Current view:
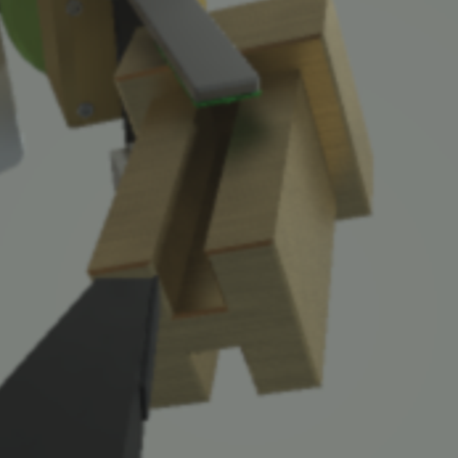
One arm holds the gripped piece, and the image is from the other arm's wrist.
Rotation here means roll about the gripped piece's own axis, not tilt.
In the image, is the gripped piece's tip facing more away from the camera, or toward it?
toward
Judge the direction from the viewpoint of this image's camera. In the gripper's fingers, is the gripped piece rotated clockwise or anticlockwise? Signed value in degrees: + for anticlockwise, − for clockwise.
14.5
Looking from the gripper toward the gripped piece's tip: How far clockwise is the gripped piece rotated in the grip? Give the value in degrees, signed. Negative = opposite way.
14.5
